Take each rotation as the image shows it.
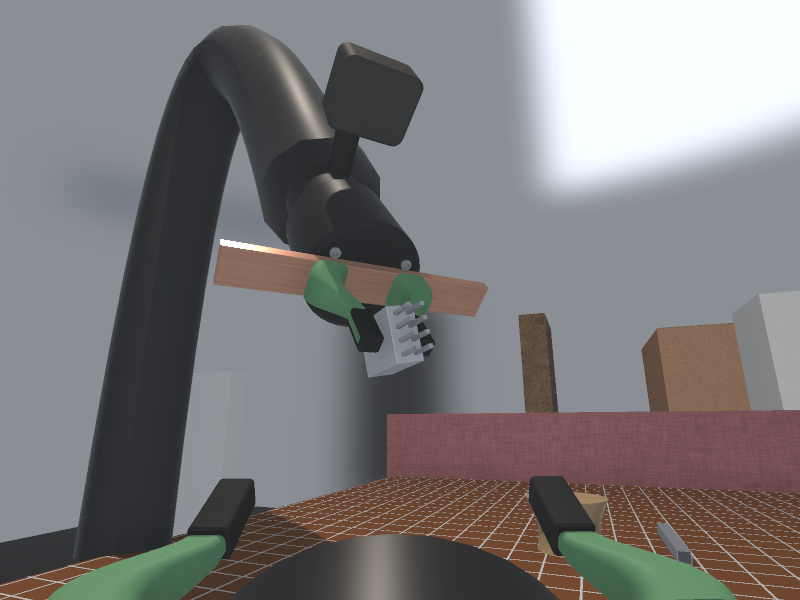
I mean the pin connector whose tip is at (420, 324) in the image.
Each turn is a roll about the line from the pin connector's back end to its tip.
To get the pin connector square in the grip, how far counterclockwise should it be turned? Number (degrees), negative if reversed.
-9.7

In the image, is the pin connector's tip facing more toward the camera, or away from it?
Toward

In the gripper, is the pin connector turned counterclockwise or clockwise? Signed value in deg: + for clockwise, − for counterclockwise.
-9.7
